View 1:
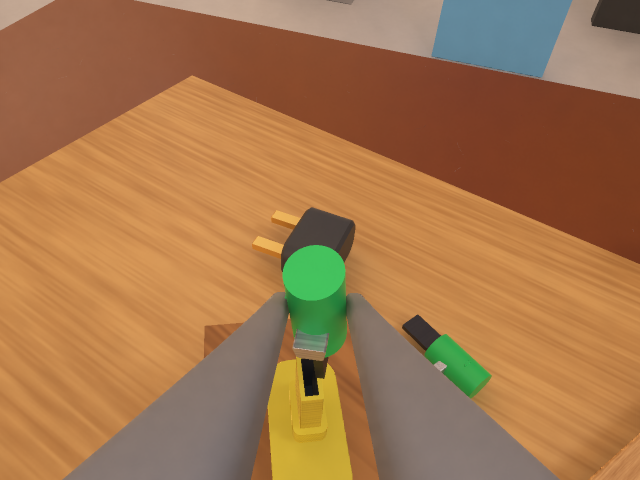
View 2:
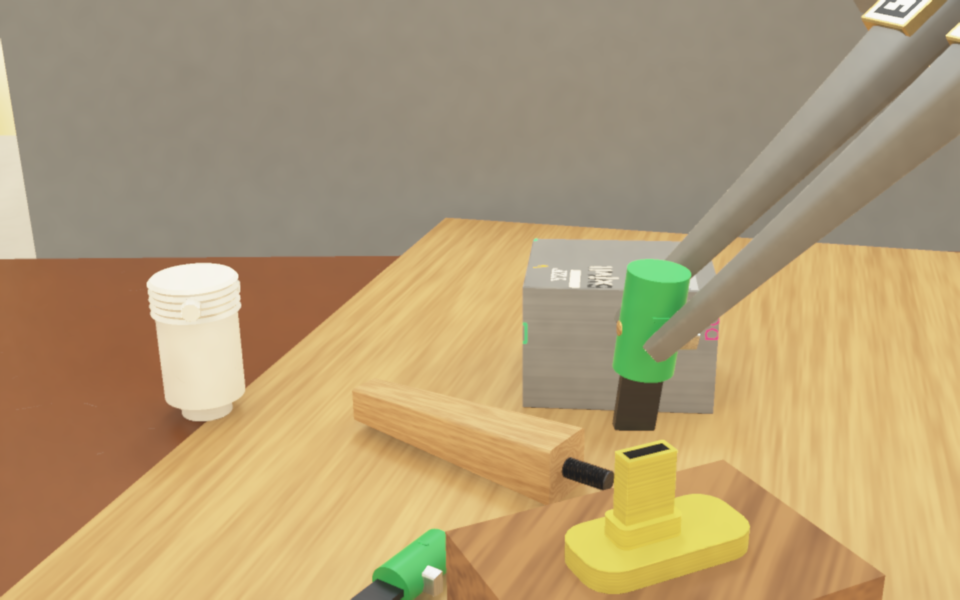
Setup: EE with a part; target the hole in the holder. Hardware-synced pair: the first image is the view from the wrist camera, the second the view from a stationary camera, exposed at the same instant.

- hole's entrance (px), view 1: (309, 376)
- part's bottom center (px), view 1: (323, 361)
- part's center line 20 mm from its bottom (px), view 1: (319, 325)
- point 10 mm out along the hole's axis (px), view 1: (311, 358)
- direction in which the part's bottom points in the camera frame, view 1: [0.05, 0.64, 0.77]
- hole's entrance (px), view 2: (646, 450)
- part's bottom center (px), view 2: (633, 428)
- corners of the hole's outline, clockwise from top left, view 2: (621, 452), (662, 442), (670, 449), (629, 459)
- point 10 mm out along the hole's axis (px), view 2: (647, 414)
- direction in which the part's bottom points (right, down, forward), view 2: [-0.08, 0.91, 0.42]
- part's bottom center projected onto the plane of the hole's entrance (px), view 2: (632, 445)
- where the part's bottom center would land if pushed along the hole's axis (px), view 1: (322, 370)
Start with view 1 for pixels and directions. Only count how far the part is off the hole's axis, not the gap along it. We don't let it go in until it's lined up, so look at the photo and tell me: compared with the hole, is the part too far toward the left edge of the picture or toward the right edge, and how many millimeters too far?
Toward the right edge, 3.5 mm
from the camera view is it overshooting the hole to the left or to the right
to the right
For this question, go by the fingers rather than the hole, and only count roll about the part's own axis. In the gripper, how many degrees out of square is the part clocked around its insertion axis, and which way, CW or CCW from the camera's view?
10° CW
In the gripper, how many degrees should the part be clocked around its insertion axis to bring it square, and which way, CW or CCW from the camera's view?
10° CCW
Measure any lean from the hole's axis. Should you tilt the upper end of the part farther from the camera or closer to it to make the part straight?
farther
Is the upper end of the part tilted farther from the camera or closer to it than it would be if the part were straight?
closer
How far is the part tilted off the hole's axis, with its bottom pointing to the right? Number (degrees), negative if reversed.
6
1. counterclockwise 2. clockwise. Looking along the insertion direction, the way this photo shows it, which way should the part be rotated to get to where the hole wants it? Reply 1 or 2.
1
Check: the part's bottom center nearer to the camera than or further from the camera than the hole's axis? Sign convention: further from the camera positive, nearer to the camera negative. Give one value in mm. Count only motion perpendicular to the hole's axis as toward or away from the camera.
2.3
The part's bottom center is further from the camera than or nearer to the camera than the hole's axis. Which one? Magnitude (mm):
2.3 mm further
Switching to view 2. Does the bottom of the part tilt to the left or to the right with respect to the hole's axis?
left
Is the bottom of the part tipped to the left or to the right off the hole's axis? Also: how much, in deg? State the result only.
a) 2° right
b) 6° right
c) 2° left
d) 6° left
d
